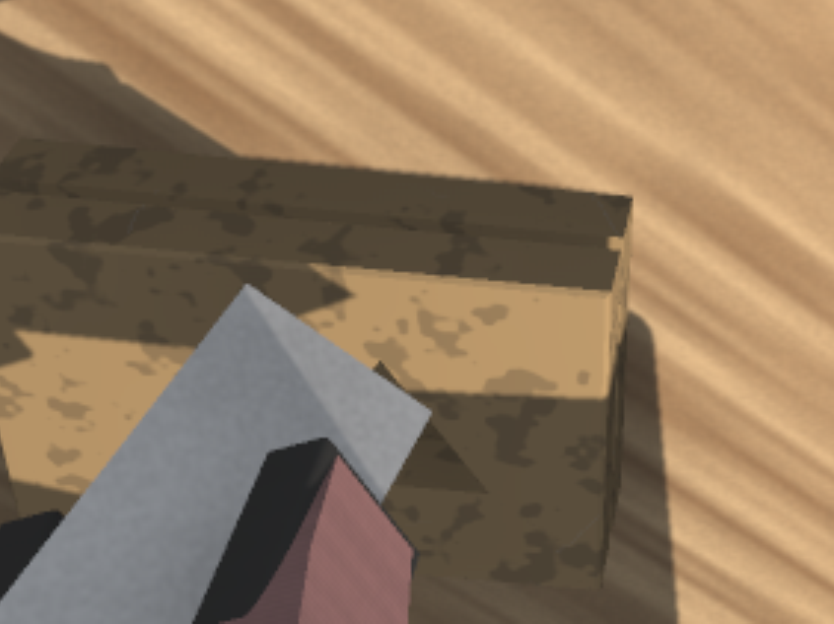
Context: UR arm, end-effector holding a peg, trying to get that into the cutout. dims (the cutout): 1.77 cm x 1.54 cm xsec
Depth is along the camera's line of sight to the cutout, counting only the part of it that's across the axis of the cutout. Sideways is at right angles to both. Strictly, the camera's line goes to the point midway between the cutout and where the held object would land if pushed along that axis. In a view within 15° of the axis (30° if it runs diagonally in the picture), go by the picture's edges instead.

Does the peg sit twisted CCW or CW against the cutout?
It sits twisted 27° CCW.

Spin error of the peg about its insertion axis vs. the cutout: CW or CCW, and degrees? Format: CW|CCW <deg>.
CCW 27

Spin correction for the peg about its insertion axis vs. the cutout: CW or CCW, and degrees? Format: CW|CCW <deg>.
CW 27

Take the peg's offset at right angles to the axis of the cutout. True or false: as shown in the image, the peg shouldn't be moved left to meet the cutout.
True

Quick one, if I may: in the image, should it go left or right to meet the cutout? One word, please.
right

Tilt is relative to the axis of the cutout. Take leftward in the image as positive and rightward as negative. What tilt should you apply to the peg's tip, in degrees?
9°

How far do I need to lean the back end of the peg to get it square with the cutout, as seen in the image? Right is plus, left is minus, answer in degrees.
9°

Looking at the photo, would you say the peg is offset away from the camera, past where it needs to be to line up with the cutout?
No
